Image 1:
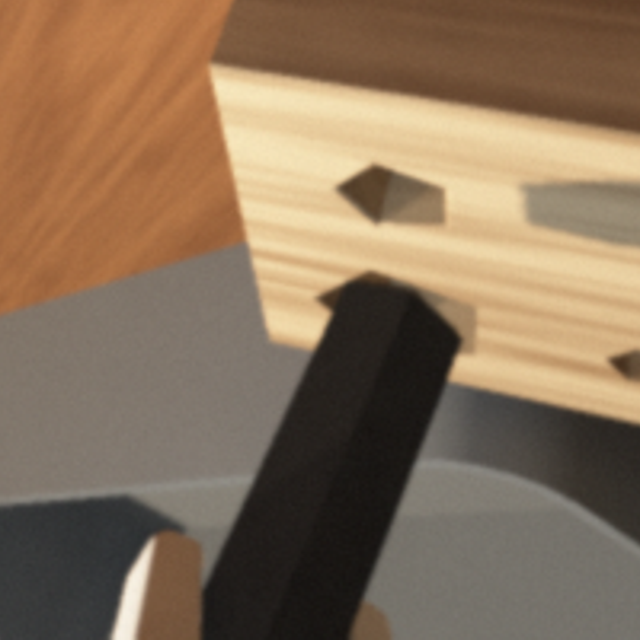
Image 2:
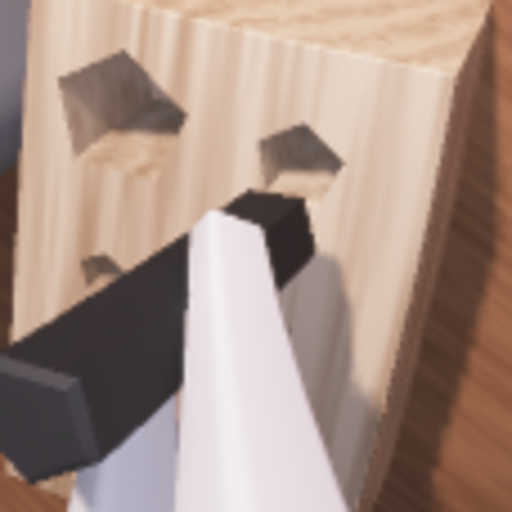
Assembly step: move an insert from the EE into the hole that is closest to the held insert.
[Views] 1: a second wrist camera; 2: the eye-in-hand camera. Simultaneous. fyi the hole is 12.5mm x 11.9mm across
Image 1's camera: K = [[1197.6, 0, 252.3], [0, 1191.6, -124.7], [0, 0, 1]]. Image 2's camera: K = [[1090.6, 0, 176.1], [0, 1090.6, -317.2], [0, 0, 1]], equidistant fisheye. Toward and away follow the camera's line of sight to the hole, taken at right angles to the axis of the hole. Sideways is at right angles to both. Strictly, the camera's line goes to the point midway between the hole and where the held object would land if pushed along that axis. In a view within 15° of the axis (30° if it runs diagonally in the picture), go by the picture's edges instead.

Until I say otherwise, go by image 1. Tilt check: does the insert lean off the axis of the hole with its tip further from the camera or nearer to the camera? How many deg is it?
2° nearer
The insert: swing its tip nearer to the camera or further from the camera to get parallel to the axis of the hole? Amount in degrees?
2° further
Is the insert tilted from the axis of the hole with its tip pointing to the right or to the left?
right
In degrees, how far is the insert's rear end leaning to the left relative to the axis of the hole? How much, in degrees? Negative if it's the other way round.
11
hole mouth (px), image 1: (396, 200)
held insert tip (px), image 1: (404, 308)
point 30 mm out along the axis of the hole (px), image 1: (334, 492)
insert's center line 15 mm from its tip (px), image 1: (342, 454)
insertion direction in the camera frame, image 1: [0.27, -0.70, 0.67]
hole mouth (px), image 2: (297, 166)
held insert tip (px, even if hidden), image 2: (275, 229)
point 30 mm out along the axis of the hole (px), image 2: (214, 269)
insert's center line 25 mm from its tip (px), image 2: (203, 289)
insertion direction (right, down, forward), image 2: [0.41, -0.01, 0.91]
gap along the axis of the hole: 12.4 mm
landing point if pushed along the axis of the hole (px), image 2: (305, 189)
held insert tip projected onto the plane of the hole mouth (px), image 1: (425, 198)
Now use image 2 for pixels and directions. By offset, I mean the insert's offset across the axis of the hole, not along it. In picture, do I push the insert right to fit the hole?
No
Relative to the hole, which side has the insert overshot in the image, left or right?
Right
